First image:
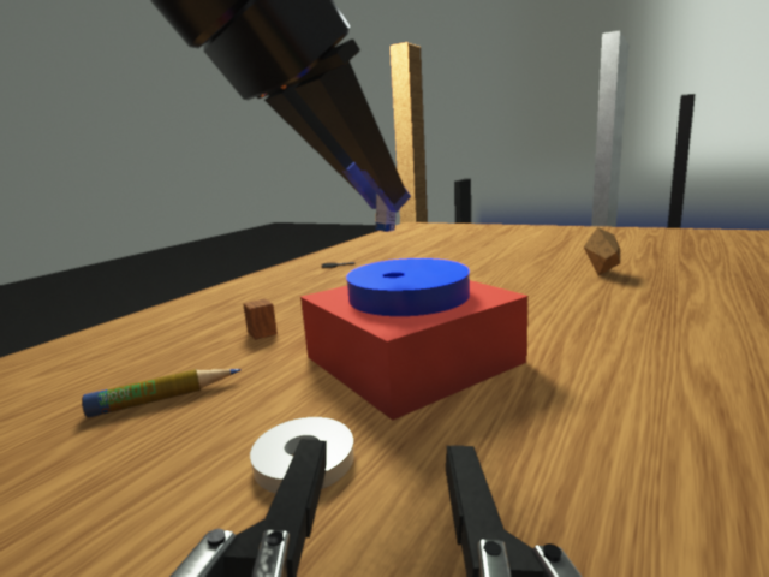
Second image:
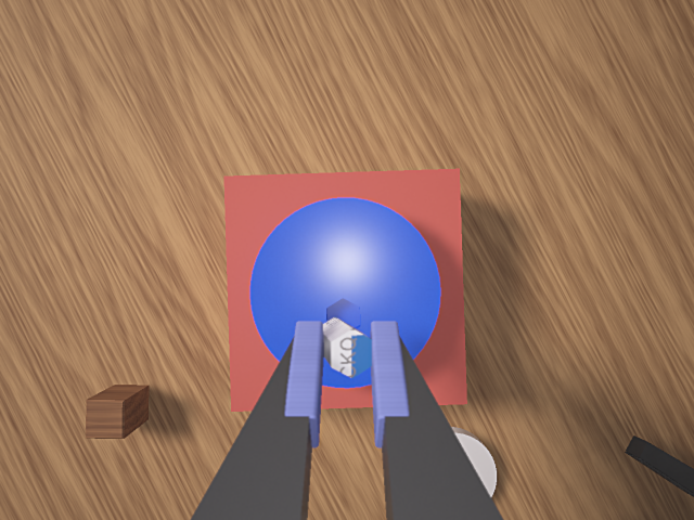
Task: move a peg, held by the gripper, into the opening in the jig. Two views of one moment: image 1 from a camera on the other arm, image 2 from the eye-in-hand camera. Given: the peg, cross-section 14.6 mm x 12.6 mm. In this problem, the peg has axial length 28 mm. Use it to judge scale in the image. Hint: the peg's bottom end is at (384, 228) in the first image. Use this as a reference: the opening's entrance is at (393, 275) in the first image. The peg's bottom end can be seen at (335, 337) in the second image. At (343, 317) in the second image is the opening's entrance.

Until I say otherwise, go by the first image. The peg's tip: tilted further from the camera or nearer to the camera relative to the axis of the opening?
further
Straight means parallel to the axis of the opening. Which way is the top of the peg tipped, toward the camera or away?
toward
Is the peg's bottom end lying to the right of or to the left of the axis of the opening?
left
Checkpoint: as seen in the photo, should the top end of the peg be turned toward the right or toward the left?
left
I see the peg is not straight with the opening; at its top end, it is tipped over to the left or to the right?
It is tipped to the right.
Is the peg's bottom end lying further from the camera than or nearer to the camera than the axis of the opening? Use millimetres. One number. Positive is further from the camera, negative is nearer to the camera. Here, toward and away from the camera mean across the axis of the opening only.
+0.8
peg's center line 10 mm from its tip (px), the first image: (385, 213)
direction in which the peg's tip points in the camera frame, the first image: [-0.05, 0.90, 0.44]
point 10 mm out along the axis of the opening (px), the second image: (343, 320)
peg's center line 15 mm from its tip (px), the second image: (343, 345)
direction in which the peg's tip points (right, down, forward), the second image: [-0.21, 0.01, 0.98]
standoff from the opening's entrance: 31.5 mm
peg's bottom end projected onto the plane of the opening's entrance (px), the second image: (337, 323)
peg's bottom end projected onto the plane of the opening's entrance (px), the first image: (388, 275)
